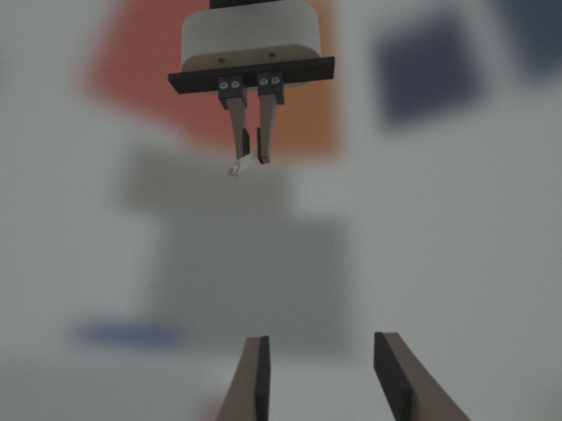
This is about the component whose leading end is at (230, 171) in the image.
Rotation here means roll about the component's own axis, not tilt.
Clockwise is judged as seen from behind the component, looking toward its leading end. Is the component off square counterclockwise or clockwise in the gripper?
Counterclockwise
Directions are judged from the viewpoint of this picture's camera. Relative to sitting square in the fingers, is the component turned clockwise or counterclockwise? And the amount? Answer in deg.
Clockwise, 31°
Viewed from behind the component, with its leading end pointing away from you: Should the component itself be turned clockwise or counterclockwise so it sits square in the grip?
Clockwise
